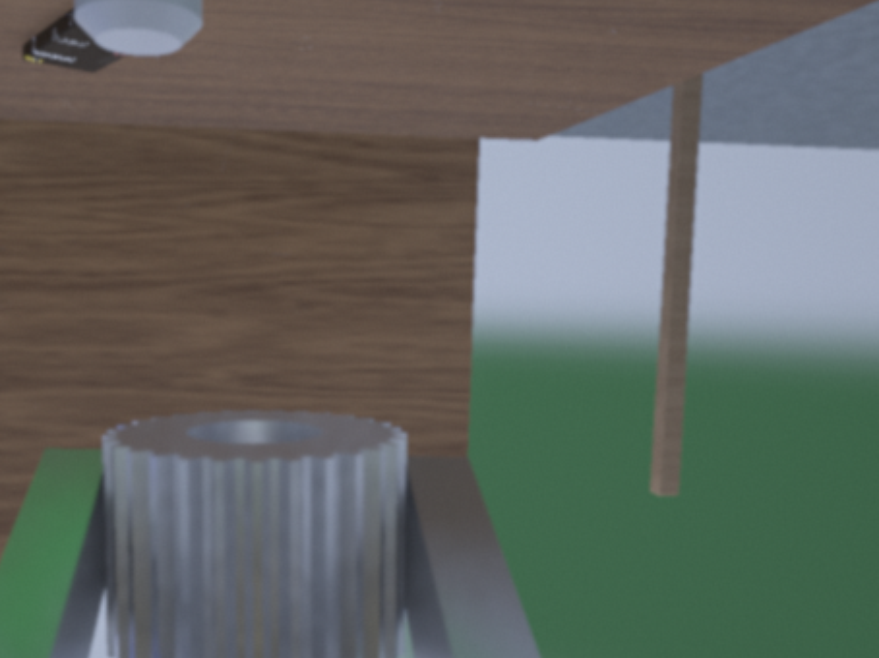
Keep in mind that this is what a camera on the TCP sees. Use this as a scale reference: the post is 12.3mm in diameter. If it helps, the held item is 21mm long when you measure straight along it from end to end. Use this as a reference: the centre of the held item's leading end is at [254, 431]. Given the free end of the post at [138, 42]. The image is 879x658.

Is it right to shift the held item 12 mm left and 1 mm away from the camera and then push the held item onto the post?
Yes. It's already straight, so go ahead.
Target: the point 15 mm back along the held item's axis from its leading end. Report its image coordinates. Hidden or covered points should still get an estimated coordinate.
[255, 578]
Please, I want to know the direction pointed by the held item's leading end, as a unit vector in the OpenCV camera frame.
[-0.01, -1.00, -0.07]
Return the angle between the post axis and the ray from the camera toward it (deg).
73
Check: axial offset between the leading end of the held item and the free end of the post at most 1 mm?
no
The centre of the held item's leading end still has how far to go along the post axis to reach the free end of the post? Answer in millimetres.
38 mm
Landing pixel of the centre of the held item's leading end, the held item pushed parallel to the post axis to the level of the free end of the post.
[262, 43]
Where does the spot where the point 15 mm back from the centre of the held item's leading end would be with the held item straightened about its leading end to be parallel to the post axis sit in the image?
[251, 578]
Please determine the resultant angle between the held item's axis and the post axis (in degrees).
2
